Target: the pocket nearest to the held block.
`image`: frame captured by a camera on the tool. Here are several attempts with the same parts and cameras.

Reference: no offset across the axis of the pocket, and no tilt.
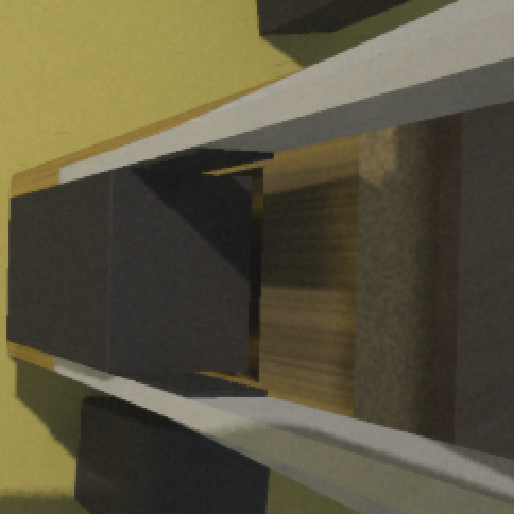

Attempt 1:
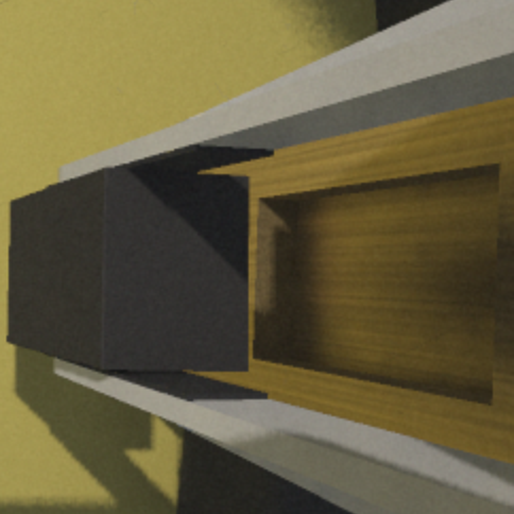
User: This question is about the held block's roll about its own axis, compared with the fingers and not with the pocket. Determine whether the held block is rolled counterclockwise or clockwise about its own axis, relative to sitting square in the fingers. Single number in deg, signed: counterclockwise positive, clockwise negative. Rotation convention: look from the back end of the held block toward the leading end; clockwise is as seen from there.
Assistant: 2
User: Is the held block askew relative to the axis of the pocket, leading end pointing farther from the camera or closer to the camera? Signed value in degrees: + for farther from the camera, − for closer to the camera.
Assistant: 0
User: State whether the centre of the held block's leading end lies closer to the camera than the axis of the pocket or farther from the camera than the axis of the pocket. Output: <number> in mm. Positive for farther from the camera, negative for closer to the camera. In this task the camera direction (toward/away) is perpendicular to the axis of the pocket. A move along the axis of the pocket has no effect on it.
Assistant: 11
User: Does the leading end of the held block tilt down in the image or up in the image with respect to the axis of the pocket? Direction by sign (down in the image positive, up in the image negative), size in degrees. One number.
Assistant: 0

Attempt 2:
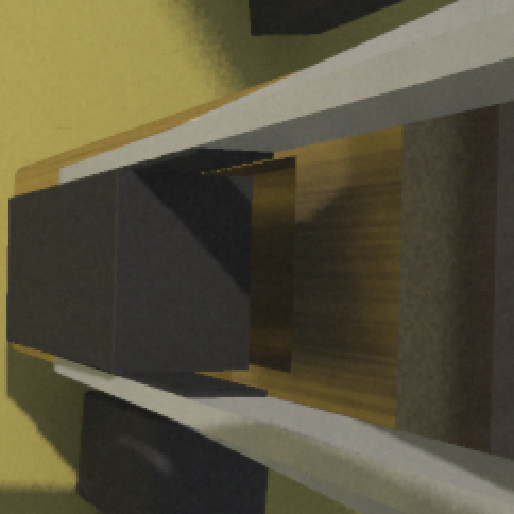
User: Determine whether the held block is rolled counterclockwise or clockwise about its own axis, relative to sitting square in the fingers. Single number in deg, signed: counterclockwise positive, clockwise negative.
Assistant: 0
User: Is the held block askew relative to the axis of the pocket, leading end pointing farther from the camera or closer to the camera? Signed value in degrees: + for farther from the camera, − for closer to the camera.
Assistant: -1
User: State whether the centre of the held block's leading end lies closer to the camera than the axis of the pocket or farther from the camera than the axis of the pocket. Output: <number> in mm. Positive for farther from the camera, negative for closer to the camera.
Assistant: 2
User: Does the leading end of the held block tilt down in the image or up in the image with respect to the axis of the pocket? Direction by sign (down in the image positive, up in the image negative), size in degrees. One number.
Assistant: 0

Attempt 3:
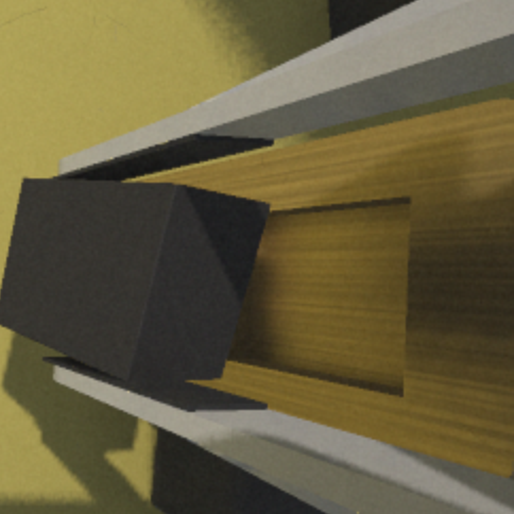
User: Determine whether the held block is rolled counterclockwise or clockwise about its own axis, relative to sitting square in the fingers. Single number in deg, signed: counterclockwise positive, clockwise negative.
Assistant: -11
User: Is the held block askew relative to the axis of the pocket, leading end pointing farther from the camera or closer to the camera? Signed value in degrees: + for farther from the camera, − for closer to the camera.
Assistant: 15
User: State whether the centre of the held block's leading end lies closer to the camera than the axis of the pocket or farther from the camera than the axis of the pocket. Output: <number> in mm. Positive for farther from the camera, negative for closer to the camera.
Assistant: 3
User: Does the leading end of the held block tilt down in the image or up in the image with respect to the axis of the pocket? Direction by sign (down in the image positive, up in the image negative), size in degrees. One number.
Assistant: 2

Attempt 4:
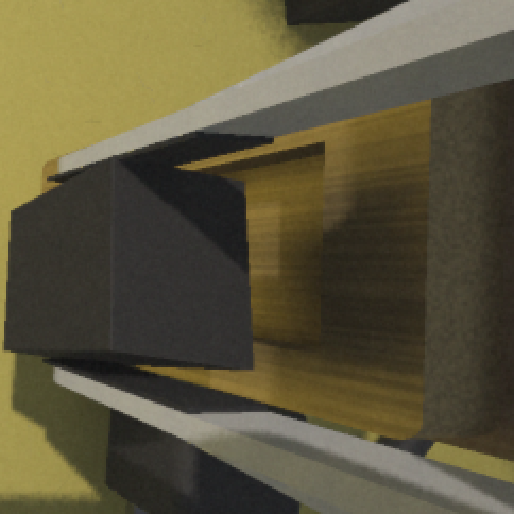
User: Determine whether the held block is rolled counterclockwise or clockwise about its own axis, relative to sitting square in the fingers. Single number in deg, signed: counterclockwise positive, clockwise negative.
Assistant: 10
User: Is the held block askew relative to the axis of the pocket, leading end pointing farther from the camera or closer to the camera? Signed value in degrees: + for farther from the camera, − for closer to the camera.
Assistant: 0
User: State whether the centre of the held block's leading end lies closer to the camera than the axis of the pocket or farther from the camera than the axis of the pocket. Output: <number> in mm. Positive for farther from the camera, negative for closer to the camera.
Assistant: 0
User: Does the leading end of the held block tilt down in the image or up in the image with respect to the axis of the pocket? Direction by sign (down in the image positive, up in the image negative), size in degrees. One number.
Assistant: 8

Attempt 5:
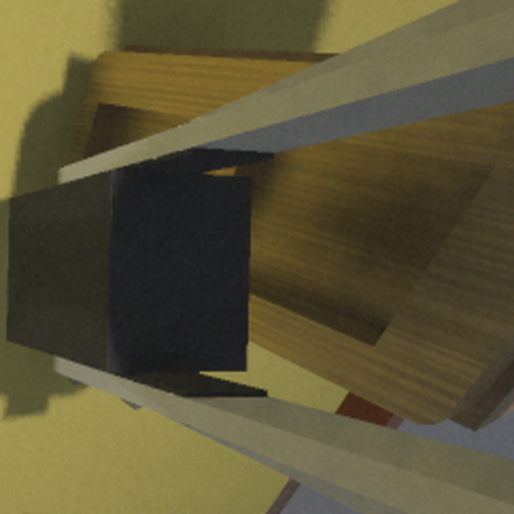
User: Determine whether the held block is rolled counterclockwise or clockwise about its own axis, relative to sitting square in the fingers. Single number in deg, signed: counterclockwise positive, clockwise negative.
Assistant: 0
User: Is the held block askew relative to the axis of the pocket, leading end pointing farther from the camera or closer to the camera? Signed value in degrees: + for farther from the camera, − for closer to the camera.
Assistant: -12
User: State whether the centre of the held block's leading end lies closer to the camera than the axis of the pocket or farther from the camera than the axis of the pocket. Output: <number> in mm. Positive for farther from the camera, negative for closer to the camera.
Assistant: 9
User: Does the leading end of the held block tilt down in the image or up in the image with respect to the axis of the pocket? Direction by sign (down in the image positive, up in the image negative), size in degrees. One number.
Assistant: 10

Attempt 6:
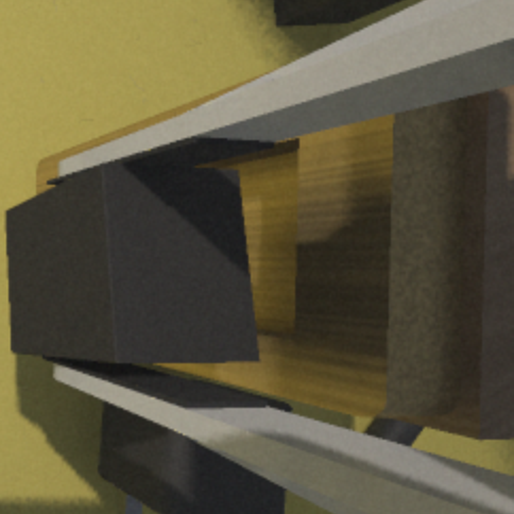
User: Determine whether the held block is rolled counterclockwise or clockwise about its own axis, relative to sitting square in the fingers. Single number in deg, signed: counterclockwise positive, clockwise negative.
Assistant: 8
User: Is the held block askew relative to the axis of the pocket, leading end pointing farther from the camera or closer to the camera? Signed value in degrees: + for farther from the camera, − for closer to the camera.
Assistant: 0
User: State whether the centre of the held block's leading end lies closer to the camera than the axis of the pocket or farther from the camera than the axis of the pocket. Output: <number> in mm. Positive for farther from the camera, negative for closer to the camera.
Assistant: -4
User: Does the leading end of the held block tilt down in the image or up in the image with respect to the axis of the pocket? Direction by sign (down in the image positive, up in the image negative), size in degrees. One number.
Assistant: 0
